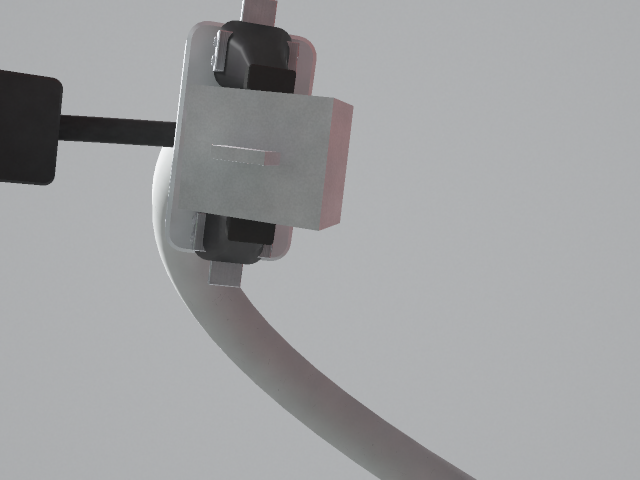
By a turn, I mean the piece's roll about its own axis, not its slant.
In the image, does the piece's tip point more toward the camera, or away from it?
toward
